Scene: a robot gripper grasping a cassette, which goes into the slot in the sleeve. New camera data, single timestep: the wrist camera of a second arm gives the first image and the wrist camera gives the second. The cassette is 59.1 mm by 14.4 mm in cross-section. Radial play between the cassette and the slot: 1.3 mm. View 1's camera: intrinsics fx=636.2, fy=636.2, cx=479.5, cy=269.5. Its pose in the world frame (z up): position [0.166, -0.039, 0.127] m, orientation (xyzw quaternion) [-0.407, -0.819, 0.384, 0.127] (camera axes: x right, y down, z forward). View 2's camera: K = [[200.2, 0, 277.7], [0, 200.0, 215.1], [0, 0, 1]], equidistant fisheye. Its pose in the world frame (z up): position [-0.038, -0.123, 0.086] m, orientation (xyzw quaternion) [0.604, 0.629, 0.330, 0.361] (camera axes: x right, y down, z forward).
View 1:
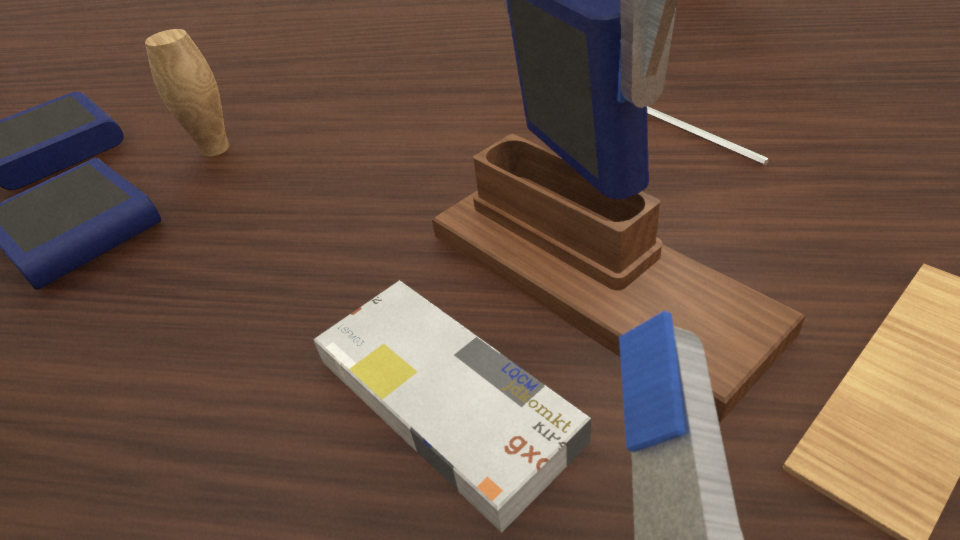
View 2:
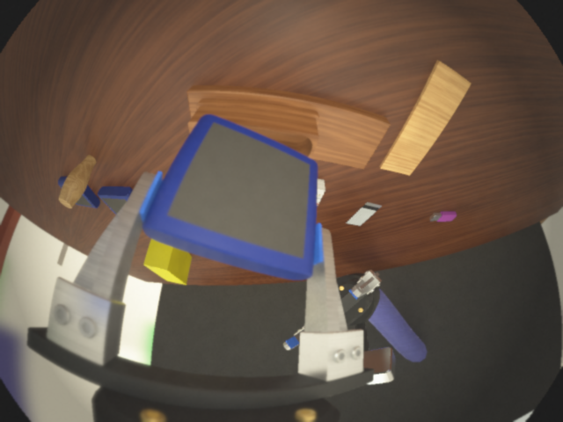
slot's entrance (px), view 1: (560, 177)
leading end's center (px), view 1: (582, 152)
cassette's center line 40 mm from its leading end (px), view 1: (569, 28)
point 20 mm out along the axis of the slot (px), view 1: (558, 123)
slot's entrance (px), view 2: (251, 141)
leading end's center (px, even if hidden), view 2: (259, 146)
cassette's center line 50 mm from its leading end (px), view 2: (231, 253)
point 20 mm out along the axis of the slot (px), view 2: (244, 169)
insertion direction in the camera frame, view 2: [0.05, -0.85, 0.52]
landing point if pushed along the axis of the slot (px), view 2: (261, 134)
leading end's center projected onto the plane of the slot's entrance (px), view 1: (582, 175)

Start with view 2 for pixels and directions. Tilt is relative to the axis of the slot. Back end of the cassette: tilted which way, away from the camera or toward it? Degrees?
Away from the camera, 3.6°

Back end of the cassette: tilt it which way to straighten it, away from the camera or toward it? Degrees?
Toward the camera, 3.6°

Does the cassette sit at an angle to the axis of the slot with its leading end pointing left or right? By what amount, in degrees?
right, 3.7°

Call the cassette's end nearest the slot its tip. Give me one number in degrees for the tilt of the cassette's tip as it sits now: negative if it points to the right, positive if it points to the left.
-3.7°

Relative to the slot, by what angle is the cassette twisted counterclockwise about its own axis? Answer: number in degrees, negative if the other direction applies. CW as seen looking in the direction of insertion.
-19.4

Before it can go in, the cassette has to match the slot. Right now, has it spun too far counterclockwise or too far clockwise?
clockwise

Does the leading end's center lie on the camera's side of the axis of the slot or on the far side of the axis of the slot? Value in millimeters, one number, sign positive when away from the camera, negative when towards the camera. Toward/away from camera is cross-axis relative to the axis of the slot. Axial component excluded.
-6

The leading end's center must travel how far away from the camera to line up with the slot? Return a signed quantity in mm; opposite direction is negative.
6

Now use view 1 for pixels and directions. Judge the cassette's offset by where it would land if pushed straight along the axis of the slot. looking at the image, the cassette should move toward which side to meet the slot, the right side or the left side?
the left side

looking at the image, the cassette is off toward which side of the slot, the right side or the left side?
the right side
